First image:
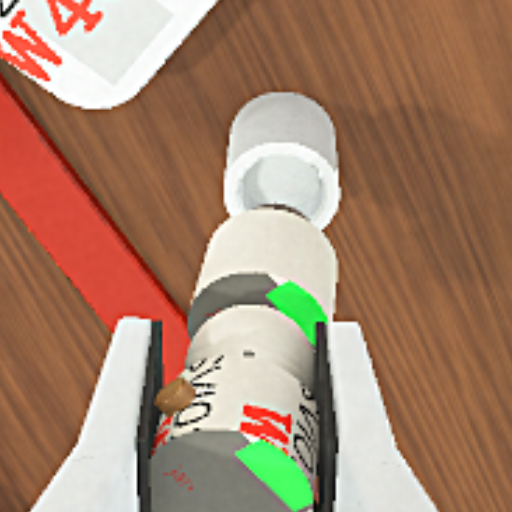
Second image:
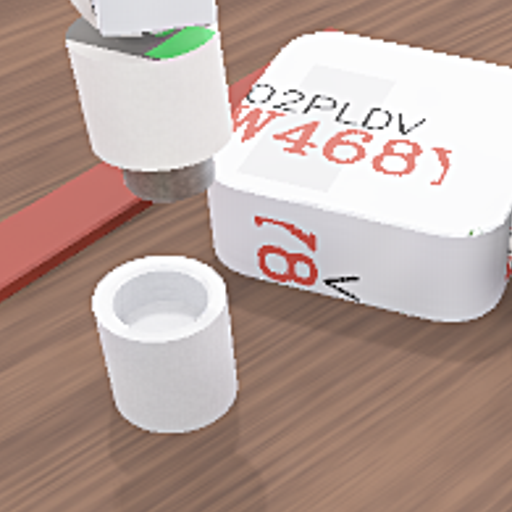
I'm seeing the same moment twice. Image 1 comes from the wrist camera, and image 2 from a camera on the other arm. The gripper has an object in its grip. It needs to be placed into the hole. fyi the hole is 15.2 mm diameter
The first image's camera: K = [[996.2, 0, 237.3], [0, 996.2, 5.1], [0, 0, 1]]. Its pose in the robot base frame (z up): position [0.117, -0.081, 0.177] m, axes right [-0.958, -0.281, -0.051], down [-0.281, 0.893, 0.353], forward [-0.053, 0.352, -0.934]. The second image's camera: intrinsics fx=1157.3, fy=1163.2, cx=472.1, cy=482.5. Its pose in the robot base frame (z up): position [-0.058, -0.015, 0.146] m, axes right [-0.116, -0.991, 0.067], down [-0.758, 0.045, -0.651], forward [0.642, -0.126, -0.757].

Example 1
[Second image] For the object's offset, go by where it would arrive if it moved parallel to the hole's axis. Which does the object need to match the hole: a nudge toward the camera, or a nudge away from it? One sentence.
It needs a nudge toward the camera.

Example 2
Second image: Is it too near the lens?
No

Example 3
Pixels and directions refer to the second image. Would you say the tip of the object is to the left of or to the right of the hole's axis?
right

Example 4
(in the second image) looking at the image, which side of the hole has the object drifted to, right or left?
right

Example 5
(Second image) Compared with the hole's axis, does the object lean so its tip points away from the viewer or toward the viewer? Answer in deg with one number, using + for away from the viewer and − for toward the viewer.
-5

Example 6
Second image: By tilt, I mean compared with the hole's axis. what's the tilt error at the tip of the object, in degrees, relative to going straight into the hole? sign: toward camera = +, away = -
+5°
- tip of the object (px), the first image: (276, 237)
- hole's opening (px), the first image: (281, 193)
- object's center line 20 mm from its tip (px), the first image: (260, 320)
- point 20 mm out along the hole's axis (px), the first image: (280, 259)
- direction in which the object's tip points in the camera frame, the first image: [0.15, -0.37, 0.92]
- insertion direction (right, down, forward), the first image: [0.05, -0.35, 0.93]
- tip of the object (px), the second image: (171, 179)
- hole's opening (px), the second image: (160, 297)
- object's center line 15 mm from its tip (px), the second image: (152, 82)
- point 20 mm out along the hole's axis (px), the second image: (141, 192)
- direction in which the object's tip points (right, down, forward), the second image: [-0.01, 0.71, 0.70]
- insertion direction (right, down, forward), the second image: [-0.07, 0.65, 0.76]
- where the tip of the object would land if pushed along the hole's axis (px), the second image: (188, 289)
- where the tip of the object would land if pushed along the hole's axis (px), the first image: (278, 170)
